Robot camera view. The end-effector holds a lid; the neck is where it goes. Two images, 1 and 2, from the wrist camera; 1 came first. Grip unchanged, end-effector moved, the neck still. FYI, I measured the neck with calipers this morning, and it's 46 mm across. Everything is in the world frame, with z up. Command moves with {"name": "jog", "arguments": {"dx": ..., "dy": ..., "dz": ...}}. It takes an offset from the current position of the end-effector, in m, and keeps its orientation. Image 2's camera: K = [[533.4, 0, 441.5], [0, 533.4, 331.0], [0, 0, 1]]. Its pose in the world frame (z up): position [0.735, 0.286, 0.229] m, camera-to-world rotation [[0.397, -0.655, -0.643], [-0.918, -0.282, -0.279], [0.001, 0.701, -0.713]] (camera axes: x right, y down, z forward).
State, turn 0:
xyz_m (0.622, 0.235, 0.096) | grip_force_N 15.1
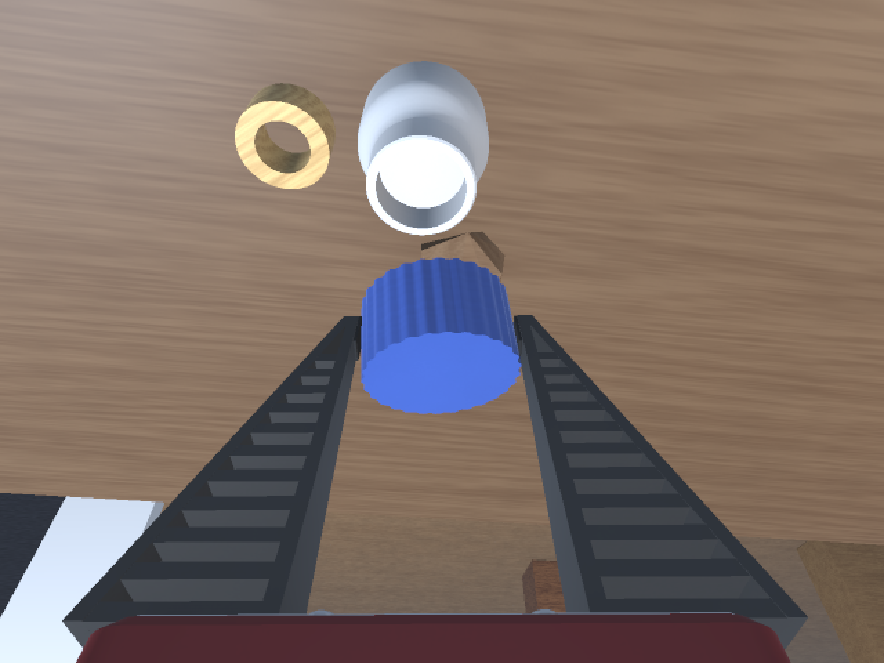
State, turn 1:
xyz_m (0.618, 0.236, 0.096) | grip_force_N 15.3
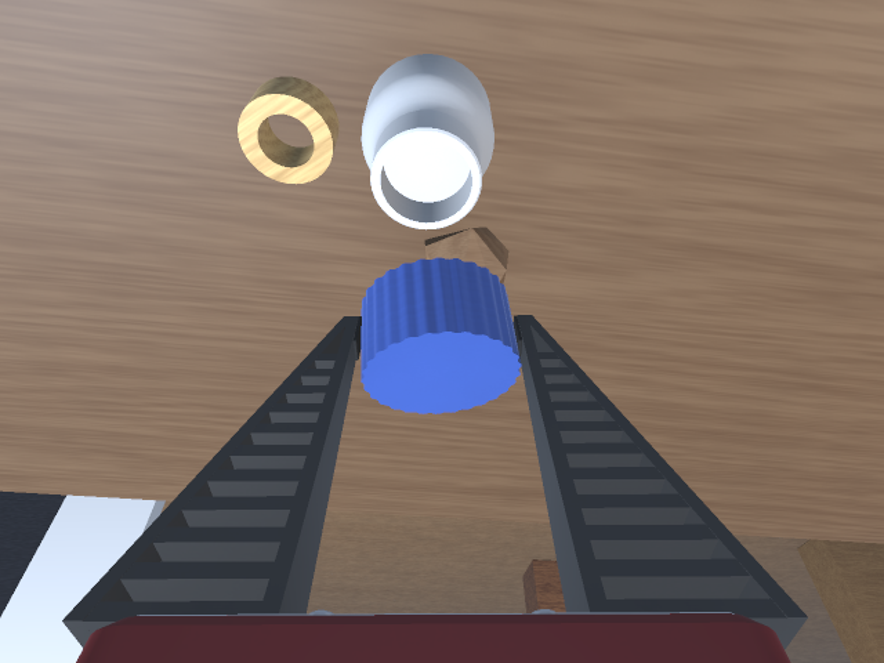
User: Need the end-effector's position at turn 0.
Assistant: (0.622, 0.235, 0.096)
